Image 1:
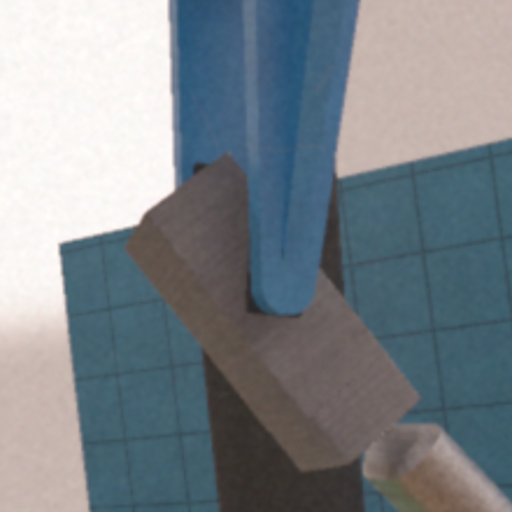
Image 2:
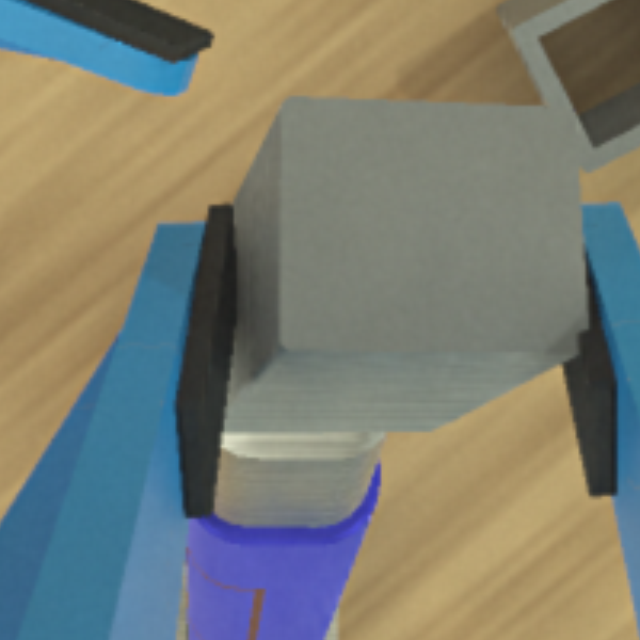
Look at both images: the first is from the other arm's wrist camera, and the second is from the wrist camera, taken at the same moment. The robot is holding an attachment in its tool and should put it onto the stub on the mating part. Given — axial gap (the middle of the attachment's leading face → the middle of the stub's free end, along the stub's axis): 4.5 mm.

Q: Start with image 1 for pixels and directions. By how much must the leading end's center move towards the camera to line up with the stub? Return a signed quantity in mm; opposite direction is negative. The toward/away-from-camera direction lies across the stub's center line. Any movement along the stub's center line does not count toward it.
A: 0.5
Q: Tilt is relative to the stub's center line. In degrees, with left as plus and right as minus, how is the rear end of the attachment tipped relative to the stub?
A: -6°
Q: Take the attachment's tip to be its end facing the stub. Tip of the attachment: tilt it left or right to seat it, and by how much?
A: Right by 6°
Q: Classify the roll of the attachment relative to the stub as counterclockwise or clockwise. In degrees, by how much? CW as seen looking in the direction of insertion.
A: Counterclockwise, 2°
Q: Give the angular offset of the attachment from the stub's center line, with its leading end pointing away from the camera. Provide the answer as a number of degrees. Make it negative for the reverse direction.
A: -8
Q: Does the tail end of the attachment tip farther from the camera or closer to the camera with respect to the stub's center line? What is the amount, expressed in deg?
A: Farther, 8°
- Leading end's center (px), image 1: (359, 437)
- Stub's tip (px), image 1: (392, 442)
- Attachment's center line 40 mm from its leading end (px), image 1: (210, 248)
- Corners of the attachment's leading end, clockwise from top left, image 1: (300, 472), (367, 413), (424, 397), (349, 465)
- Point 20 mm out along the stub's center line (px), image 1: (311, 358)
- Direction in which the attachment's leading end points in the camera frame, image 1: [0.62, 0.78, 0.02]
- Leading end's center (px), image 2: (317, 341)
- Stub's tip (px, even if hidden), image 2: (298, 387)
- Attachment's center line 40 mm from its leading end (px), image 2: (405, 252)
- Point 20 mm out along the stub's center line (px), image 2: (309, 321)
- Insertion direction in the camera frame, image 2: [-0.12, 0.53, 0.84]
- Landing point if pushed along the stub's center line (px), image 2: (314, 355)
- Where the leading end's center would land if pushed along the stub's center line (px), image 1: (377, 456)
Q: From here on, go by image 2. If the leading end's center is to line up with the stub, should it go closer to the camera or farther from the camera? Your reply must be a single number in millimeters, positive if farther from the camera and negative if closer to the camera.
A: -3.3
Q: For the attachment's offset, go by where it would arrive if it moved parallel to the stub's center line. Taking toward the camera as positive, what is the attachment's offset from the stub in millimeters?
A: -3.3 mm
